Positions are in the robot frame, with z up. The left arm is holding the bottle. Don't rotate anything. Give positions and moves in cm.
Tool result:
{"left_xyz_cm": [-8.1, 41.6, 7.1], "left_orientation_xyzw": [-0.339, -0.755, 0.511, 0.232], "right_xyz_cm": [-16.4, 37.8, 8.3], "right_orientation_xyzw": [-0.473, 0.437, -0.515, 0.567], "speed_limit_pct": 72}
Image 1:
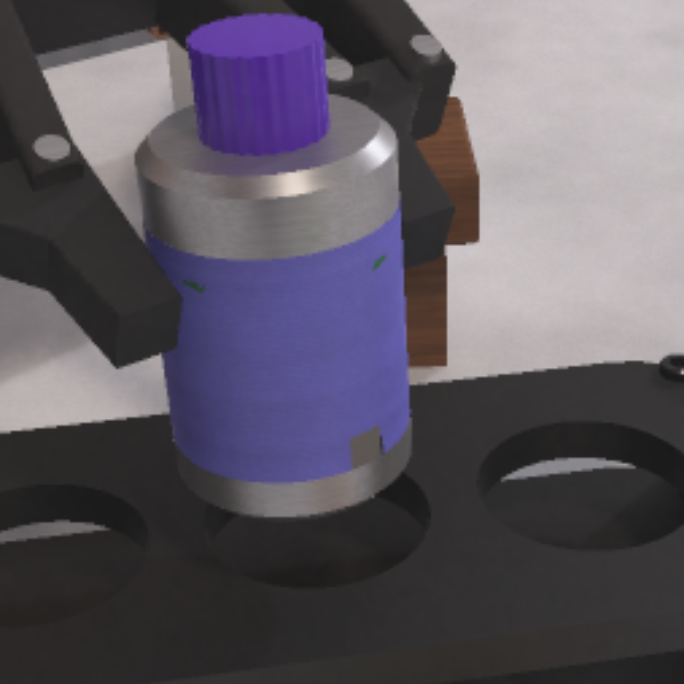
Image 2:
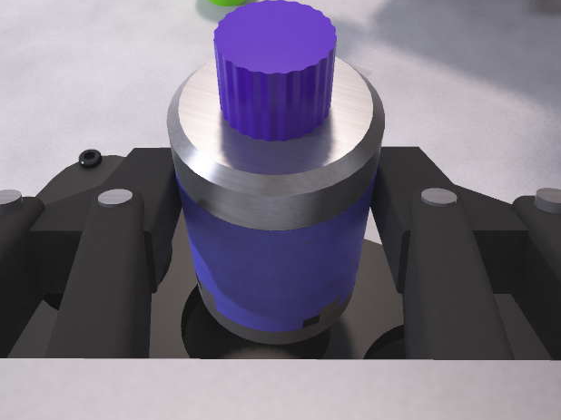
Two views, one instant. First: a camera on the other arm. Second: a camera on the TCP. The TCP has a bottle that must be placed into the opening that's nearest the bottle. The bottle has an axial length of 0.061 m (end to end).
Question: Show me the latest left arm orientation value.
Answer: [-0.339, -0.755, 0.511, 0.232]
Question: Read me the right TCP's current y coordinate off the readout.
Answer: 37.8
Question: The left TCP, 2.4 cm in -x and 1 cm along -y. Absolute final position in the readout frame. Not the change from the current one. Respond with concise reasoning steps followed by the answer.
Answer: Now at [-8.1, 41.6, 7.1]
Move by [-2.4, -1.0, 0.0]
x: -8.1 - 2.4 = -10.5
y: 41.6 - 1.0 = 40.6
z: 7.1 + 0.0 = 7.1
=> [-10.5, 40.6, 7.1]
